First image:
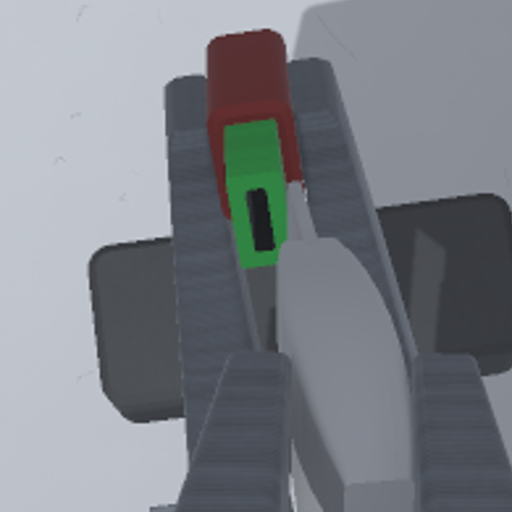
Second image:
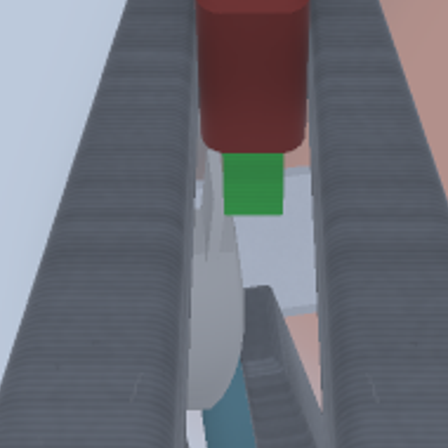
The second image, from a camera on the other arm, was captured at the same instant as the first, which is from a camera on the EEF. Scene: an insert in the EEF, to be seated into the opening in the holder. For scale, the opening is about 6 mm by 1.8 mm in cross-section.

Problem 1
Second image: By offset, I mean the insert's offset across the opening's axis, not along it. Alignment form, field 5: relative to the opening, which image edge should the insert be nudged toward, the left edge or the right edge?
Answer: Right edge

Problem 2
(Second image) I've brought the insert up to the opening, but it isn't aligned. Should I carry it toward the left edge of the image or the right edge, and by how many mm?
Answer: The right edge, 3 mm

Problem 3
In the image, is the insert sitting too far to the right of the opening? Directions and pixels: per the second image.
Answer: No

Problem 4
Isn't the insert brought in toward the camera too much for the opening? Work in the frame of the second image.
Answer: No

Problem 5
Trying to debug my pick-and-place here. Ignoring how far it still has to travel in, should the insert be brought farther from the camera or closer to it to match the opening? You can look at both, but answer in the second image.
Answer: Closer

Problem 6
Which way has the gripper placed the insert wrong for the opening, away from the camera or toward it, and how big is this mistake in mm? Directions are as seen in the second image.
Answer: Away from the camera, 5 mm.

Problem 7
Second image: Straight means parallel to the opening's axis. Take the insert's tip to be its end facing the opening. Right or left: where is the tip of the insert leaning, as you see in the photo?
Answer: right

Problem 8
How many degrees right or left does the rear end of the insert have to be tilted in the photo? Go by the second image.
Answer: 4.9° right.

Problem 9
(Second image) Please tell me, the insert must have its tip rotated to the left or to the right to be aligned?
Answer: To the left.
